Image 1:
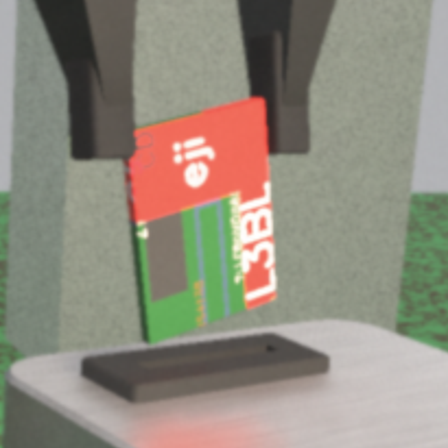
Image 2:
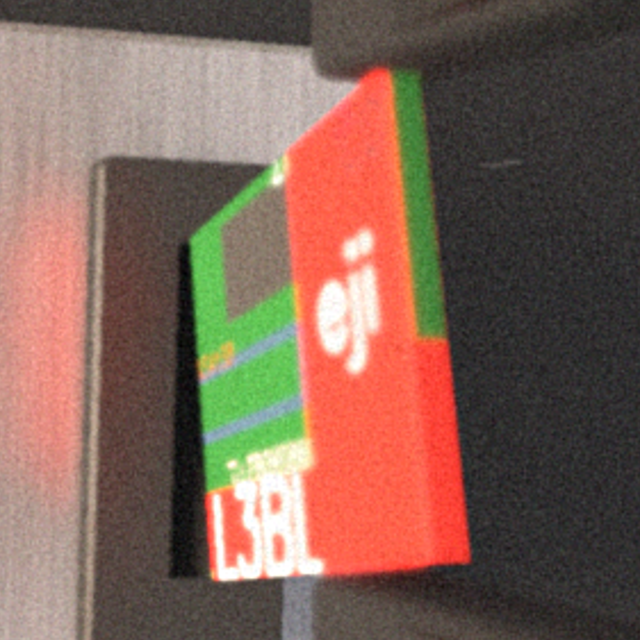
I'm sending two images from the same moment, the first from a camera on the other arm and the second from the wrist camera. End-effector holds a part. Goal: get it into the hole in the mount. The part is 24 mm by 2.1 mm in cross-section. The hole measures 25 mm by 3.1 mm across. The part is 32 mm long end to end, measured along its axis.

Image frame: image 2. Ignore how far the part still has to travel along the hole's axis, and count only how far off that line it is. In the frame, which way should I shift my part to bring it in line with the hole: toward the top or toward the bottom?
bottom
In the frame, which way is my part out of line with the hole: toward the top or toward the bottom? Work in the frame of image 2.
top
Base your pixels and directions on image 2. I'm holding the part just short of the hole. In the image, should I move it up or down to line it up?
down
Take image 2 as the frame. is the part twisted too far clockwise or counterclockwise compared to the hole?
counterclockwise
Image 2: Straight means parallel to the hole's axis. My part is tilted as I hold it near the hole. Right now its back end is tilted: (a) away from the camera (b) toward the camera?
b
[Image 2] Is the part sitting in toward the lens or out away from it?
in
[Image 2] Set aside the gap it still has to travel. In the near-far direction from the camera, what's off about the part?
It's too near the camera.
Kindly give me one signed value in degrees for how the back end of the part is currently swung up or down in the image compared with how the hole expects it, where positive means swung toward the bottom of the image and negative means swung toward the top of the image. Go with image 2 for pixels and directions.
-11.4°
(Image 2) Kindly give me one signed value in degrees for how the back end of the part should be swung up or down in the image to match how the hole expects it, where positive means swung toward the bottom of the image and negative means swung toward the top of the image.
+11.4°
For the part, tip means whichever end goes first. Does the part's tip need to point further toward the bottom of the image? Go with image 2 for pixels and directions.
No
